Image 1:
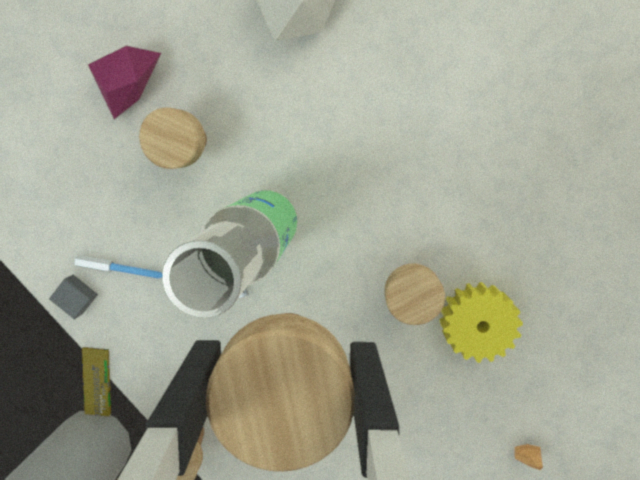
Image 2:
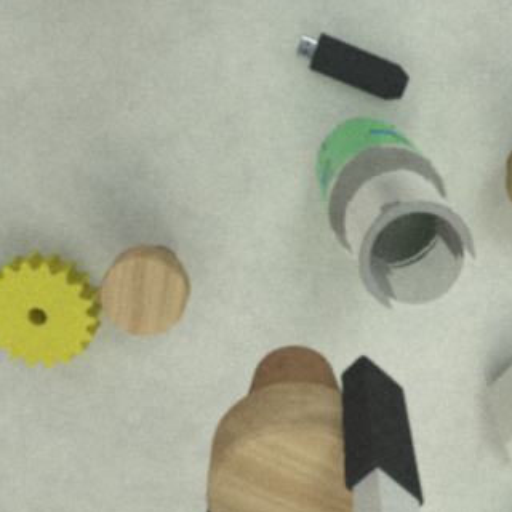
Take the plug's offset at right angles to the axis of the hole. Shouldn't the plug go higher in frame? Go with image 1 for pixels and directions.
Yes

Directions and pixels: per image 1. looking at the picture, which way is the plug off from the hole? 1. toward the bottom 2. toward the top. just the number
1

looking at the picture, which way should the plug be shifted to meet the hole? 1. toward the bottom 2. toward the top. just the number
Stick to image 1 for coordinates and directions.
2

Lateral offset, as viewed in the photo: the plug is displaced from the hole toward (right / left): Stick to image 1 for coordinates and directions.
Right

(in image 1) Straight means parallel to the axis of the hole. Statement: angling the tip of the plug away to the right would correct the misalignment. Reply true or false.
true

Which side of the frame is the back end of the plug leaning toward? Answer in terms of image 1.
Right

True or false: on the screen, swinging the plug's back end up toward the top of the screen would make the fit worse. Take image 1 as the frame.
True

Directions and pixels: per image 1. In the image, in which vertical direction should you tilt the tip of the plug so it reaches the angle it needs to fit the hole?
Up

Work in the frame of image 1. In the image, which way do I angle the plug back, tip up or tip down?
Tip up
